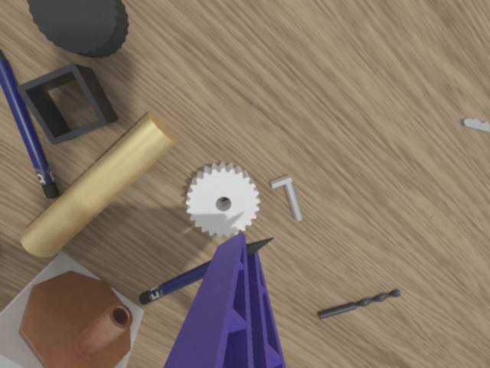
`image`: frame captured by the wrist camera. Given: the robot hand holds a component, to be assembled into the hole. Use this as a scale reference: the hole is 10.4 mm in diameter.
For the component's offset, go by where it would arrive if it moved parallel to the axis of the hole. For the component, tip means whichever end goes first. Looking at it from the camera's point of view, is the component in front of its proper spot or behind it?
behind
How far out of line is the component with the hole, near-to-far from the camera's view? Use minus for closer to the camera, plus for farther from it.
+19.3 mm
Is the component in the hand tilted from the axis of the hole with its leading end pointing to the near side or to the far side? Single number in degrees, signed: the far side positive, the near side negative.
13
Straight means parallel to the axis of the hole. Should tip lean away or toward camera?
toward
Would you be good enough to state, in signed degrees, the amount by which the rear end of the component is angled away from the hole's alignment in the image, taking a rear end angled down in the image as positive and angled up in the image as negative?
+12°
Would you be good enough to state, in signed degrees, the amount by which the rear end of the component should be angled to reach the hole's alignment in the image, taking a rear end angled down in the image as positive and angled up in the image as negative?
-12°
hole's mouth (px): (121,315)
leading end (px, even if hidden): (142,299)
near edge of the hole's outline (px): (115,320)
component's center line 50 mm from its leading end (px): (203,270)
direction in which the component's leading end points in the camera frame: [-0.82, 0.47, 0.34]
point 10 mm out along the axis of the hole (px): (133,304)
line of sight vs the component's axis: 43°
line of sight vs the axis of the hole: 50°
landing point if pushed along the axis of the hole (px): (140,301)
